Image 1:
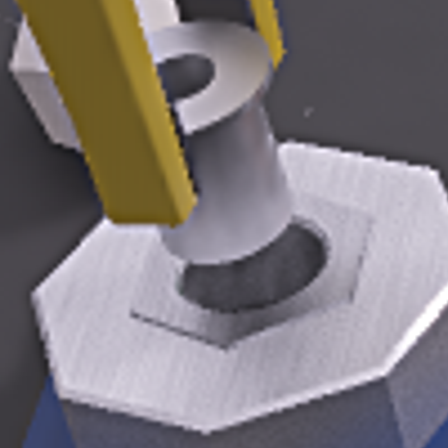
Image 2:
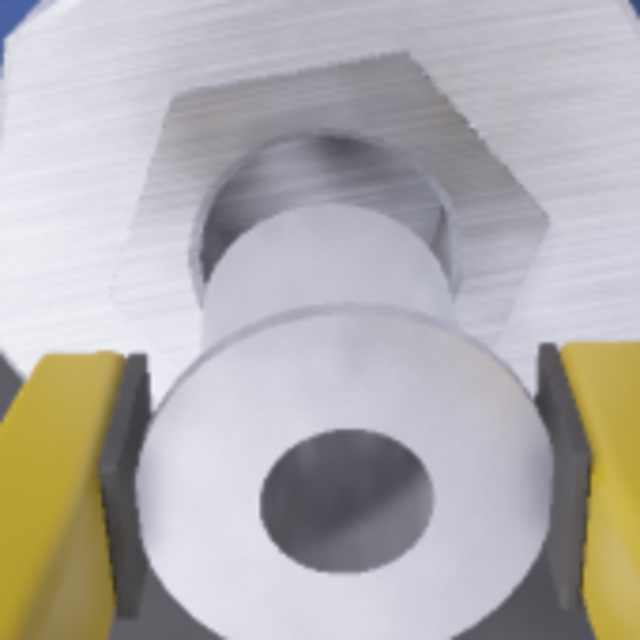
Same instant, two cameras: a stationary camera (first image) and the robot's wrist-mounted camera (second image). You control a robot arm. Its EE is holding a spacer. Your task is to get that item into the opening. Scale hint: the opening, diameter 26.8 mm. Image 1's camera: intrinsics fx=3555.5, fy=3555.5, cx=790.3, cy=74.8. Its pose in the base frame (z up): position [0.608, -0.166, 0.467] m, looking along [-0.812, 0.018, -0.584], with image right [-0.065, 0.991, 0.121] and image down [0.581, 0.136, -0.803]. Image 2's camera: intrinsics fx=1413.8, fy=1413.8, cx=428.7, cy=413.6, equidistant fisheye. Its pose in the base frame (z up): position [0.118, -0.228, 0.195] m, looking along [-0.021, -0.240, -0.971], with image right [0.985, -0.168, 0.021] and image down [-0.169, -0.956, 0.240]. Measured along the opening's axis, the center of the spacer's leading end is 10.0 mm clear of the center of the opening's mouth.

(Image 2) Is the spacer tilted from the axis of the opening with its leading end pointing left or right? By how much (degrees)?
3° left
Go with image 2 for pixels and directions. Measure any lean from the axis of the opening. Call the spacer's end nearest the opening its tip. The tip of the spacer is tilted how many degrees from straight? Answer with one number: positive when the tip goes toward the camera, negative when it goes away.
+2°
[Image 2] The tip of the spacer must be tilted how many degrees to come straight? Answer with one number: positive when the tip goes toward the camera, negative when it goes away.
-2°
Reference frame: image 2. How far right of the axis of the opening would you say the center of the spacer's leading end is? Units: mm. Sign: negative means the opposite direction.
0.1
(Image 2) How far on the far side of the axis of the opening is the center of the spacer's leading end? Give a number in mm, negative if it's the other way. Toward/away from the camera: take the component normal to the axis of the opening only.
2.2
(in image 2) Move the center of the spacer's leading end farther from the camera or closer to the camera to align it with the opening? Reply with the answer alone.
Closer
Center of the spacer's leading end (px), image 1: (228, 218)
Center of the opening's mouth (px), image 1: (252, 262)
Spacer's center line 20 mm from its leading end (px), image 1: (197, 133)
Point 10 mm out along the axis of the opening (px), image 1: (239, 219)
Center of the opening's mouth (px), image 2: (326, 261)
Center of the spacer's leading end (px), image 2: (327, 320)
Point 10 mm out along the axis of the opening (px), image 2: (326, 299)
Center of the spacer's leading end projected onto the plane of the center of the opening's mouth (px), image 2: (327, 280)
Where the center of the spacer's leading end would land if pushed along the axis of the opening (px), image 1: (240, 261)
